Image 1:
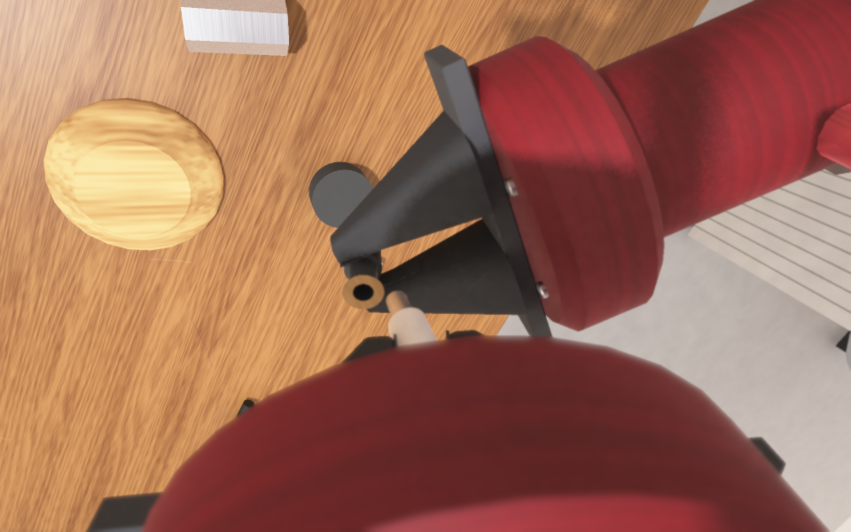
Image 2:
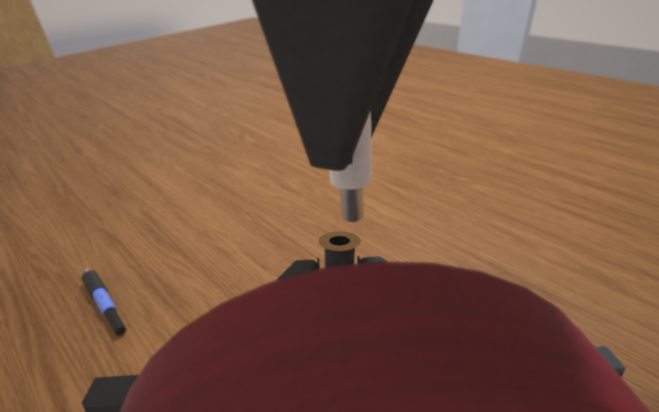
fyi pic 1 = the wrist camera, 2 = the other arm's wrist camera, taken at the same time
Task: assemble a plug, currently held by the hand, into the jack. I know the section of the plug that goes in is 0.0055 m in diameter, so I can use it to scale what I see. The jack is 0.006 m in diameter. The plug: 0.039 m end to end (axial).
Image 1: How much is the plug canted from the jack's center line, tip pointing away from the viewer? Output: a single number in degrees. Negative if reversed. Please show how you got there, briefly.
Tip at (395, 297)
10 mm back along its center line: (405, 321)
If it were straight, that would be at (398, 321)
The difference has a component of 0.2 px away from the viewer
At about 3.23 px/mm, that's 0.2 / 3.23 = 0.1 mm
Its tail end leans asin(0.1 / 10) = 1° that way, so its tip points toward the viewer
So: -1
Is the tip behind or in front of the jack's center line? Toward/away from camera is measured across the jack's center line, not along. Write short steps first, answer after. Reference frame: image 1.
Image 1: tip at (395, 297), jack at (363, 292)
Image 2: tip at (352, 217), jack at (339, 240)
Let g be the gap along the axis, d the offset away from image 1's camera, and s the offset to the right in image 1
s ≈ 8.6 mm
In image 1 it looks 1.5 mm out along the axis: 0.58 g + 0.82 d - 0.04 s = 1.5
In image 2 it looks 5.5 mm out along the axis: 0.89 g + 0.12 d - 0.45 s = 5.5
Solving: g = 11.3 mm, d = -5.7 mm
So: in front
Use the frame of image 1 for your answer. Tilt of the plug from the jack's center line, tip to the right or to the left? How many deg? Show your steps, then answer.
Tip at (395, 297)
10 mm back along its center line: (405, 321)
If it were straight, that would be at (398, 321)
The difference has a component of 8.0 px to the right
At about 4.12 px/mm, that's 8.0 / 4.12 = 1.9 mm
Its tail end leans asin(1.9 / 10) = 11° that way, so its tip points to the left
So: left, 11°
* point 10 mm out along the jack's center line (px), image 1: (363, 314)
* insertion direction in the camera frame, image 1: [-0.11, -0.53, 0.84]
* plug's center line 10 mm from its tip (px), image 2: (351, 182)
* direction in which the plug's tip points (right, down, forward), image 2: [0.07, 0.83, 0.55]
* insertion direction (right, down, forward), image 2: [0.01, 0.92, 0.39]
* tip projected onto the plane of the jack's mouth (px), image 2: (352, 258)
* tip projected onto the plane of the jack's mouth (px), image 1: (393, 273)
